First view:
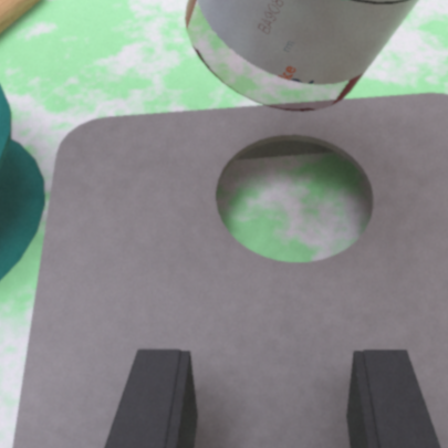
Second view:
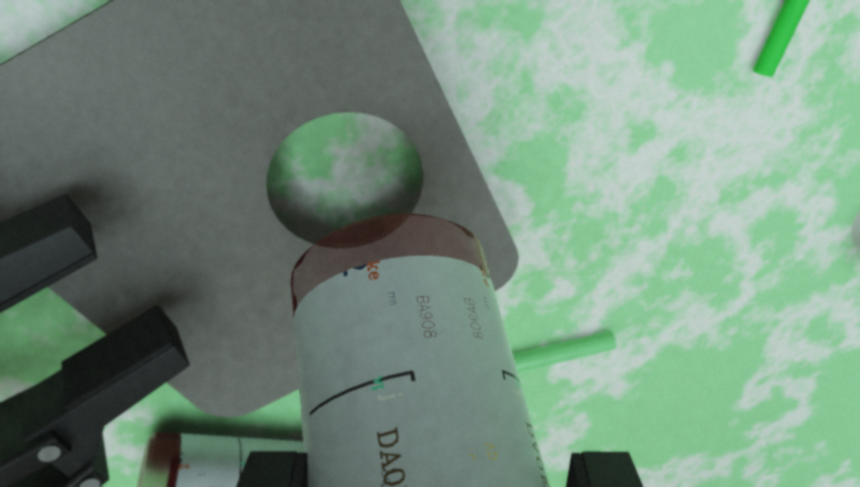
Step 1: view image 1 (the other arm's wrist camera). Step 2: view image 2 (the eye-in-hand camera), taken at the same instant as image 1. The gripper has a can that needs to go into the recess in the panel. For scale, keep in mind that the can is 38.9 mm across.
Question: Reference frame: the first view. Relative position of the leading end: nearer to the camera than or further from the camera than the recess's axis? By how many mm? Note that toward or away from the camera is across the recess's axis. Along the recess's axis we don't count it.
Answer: Further, 5 mm
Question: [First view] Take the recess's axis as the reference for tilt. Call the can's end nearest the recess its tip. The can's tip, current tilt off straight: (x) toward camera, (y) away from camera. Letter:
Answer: y
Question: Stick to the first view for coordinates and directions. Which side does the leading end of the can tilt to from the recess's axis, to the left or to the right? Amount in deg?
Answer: Left, 18.9°
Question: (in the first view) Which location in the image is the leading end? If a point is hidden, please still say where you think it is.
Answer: (273,41)
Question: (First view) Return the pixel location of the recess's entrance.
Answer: (294,192)
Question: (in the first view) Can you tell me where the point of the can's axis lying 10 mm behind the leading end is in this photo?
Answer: (290,7)
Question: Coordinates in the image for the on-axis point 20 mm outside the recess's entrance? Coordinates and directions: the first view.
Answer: (298,143)
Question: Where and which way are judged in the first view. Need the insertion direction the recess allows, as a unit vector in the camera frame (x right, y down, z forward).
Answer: [-0.01, 0.64, 0.77]
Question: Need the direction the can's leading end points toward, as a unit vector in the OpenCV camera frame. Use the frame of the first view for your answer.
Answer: [-0.33, 0.51, 0.80]
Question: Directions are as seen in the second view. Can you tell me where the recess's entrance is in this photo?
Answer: (347,185)
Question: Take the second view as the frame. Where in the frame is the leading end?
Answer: (387,265)
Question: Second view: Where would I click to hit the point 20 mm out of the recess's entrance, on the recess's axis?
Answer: (356,227)
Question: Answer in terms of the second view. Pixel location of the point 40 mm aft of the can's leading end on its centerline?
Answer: (423,464)
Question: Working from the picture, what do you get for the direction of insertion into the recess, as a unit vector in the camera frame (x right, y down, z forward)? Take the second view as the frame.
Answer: [-0.22, -0.58, 0.78]
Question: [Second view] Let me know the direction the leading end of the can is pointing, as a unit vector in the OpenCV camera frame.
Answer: [-0.19, -0.82, 0.53]
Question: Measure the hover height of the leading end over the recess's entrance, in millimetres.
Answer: 46 mm
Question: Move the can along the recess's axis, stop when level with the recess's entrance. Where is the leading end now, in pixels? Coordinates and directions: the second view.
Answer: (357,157)
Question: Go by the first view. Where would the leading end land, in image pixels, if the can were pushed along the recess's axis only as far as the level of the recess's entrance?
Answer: (269,175)
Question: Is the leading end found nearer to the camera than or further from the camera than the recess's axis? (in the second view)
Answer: Nearer
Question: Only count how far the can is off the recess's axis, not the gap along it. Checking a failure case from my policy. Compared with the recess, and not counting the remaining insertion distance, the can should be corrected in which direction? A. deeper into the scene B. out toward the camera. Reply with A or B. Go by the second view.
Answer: A
